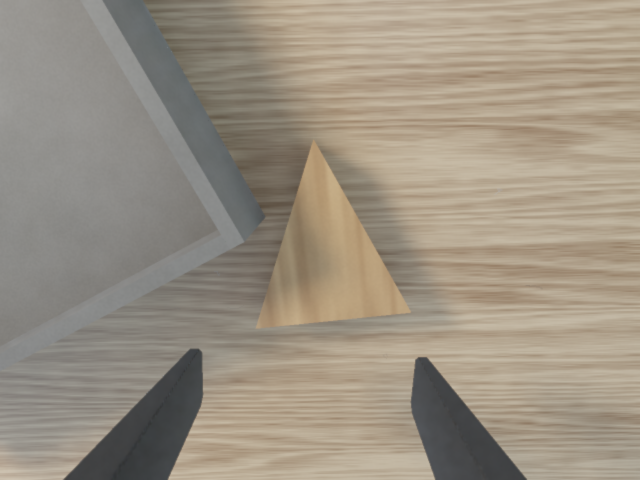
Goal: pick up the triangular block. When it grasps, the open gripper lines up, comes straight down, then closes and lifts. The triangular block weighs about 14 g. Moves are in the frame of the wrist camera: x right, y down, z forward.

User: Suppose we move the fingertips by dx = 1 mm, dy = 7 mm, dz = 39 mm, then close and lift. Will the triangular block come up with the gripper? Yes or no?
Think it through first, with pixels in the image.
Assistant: Open fingertips: [242, 354] and [388, 359]
Their height above the table: 9 mm
Way in: clear.
Between the pads: nothing. They close 6 mm to the side of it.
Answer: No
